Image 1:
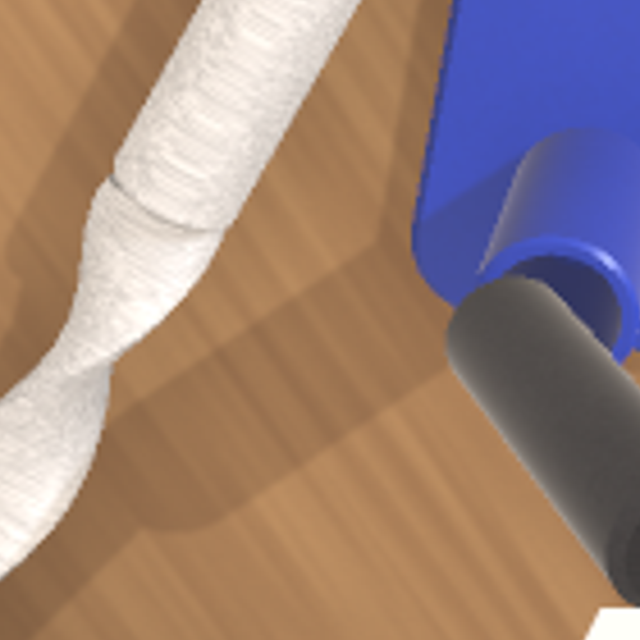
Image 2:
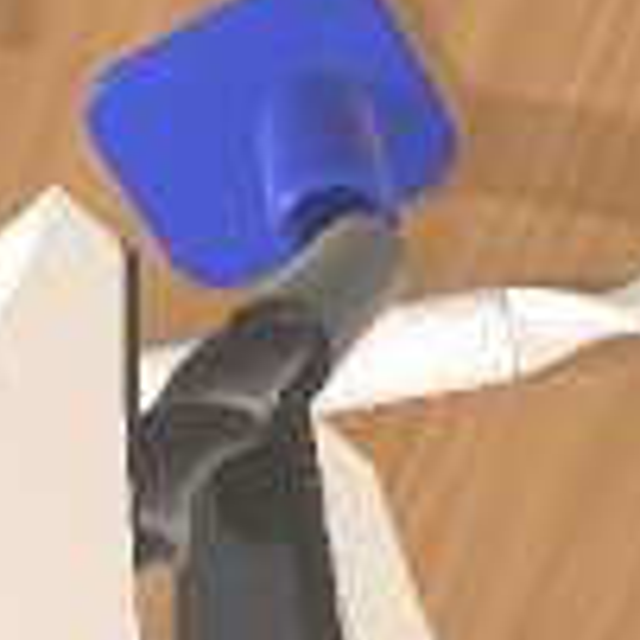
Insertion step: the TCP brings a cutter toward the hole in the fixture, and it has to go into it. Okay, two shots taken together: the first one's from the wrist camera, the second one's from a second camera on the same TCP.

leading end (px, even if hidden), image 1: (503, 331)
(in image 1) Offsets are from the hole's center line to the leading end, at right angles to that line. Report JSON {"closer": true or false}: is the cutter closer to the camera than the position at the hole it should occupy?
{"closer": false}
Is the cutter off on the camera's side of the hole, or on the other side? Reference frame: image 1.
the other side
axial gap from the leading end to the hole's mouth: 1.6 mm
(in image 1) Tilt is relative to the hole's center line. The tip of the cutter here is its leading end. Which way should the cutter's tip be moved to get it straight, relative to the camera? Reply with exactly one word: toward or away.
toward
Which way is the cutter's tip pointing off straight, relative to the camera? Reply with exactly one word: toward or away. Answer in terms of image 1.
away
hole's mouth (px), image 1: (554, 316)
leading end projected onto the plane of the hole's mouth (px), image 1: (507, 322)
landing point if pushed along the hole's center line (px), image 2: (363, 251)
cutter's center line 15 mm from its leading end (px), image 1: (572, 415)
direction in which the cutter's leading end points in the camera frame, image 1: [-0.44, -0.33, 0.84]
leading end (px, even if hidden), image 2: (365, 260)
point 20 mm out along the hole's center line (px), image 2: (359, 349)
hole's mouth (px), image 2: (336, 231)
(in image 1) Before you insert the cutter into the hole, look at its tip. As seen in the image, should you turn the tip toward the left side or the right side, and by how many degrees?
The right side, 23 degrees
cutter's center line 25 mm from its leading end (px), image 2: (303, 325)
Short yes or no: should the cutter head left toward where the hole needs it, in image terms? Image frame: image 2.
Yes
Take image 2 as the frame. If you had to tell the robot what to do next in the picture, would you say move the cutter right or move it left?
I'd say move it left.
